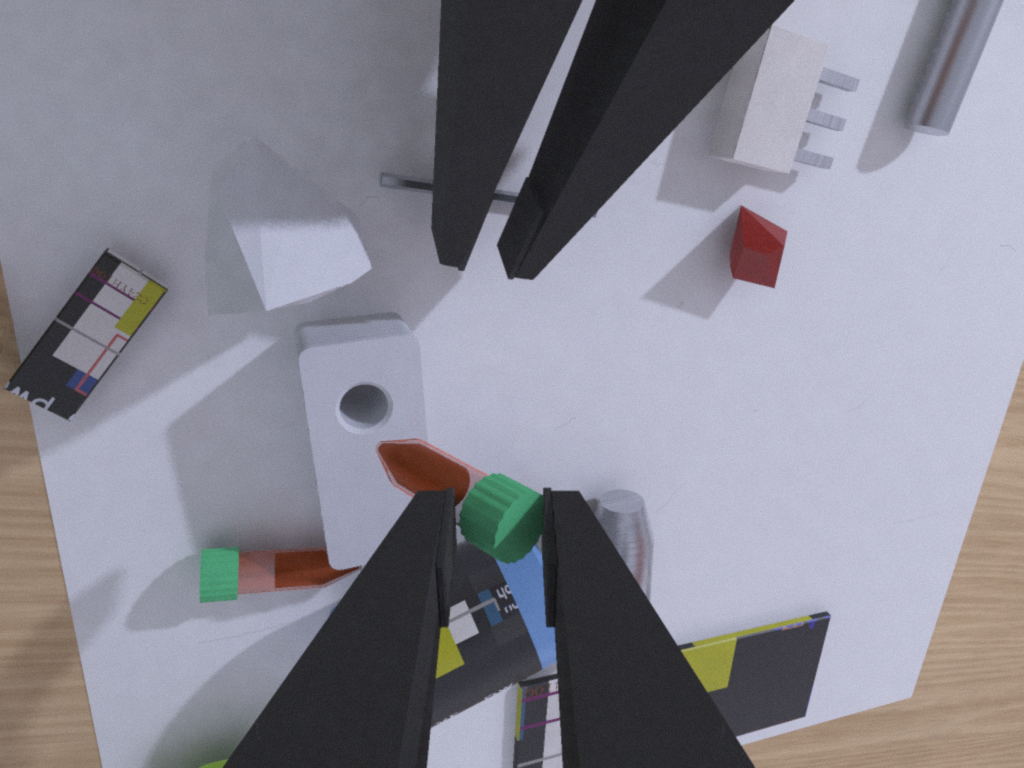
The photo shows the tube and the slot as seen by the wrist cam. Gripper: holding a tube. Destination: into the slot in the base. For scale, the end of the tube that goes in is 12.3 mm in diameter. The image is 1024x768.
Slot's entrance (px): [364, 408]
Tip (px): [380, 447]
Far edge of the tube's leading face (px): [382, 452]
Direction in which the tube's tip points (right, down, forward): [-0.72, -0.29, 0.63]
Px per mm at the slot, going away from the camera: 3.4
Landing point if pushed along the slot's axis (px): [366, 410]
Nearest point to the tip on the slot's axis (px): [378, 444]
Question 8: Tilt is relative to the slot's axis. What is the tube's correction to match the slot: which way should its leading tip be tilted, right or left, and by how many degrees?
Right, 25 degrees
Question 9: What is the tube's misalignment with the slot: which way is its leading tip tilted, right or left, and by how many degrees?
Left, 25 degrees
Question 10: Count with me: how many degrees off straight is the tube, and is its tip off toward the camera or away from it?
9 degrees, toward the camera.
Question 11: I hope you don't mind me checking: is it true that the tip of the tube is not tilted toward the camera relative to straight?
No
